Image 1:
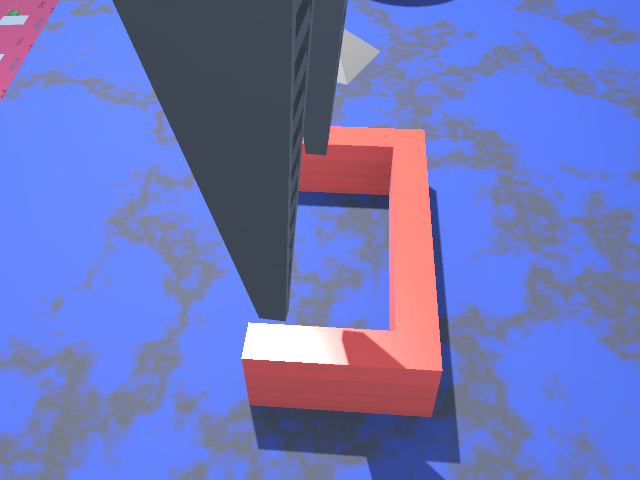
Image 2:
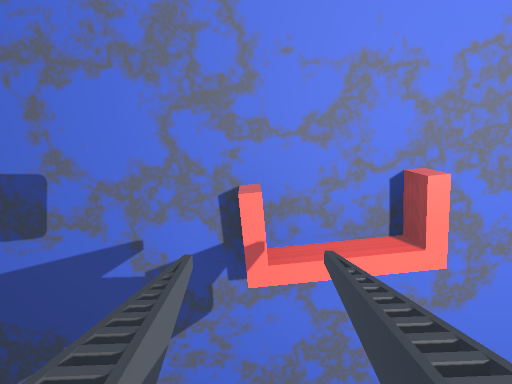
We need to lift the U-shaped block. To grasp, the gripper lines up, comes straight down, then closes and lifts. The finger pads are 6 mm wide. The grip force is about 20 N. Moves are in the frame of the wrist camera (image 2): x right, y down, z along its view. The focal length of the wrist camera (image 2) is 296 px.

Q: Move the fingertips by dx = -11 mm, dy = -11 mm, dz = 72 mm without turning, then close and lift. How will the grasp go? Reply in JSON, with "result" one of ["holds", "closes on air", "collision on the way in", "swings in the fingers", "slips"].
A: {"result": "holds"}

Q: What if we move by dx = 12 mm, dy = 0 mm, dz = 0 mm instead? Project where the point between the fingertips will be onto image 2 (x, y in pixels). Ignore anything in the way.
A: [284, 259]

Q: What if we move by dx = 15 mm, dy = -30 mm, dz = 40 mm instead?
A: [282, 192]

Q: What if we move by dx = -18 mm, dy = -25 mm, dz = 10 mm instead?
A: [222, 204]

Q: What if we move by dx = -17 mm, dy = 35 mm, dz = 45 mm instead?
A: [229, 299]
